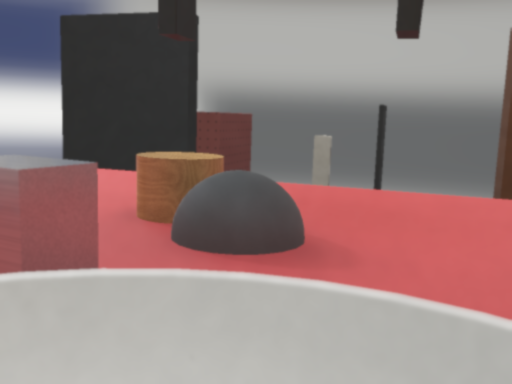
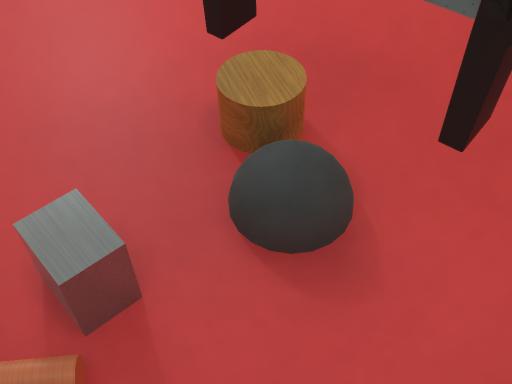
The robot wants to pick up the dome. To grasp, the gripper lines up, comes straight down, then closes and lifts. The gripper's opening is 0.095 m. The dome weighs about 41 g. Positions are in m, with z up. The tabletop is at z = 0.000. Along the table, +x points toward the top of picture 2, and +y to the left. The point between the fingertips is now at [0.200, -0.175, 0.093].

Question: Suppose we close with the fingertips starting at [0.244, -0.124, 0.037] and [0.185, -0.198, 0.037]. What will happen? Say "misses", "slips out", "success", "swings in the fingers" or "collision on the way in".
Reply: misses
